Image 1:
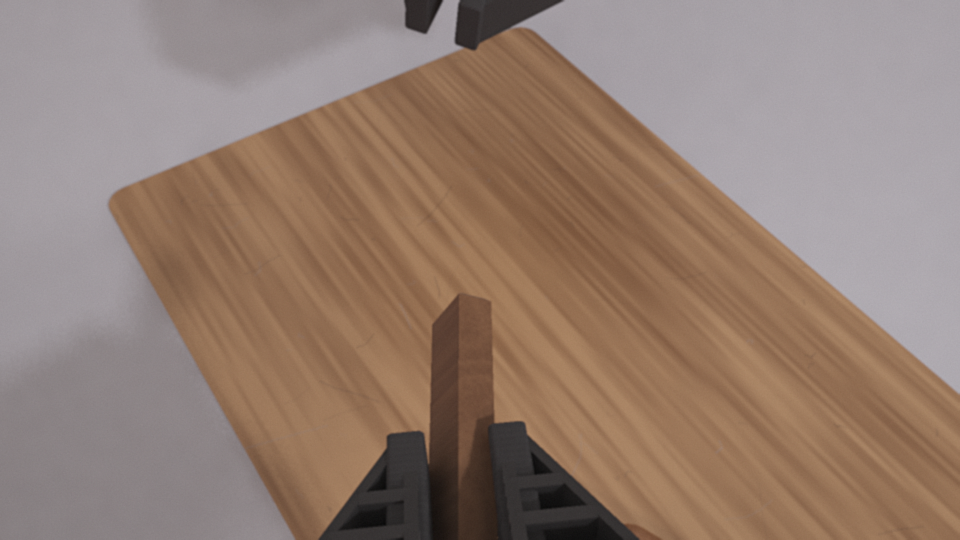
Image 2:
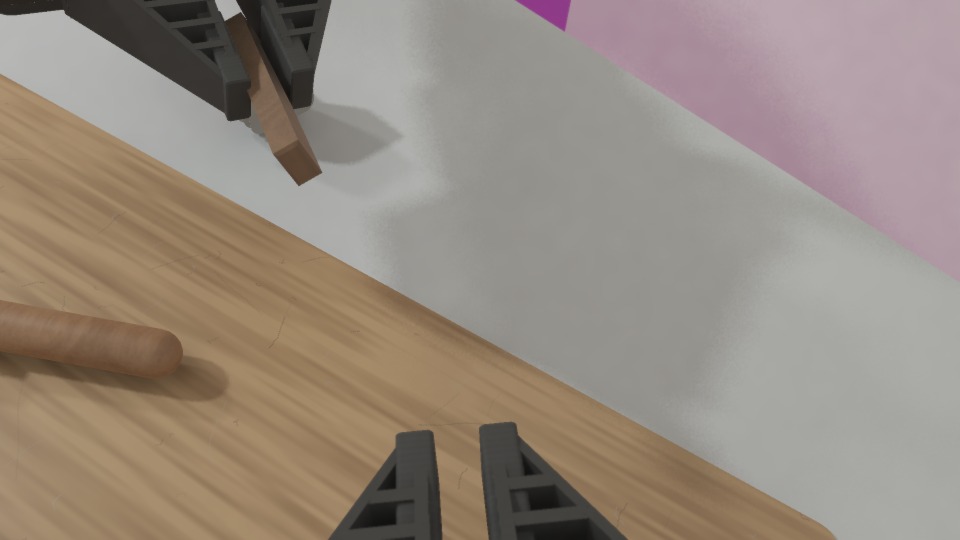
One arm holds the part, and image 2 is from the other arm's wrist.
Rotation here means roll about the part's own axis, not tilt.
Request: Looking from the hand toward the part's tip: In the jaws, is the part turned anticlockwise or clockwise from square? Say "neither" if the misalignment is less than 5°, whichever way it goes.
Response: Clockwise
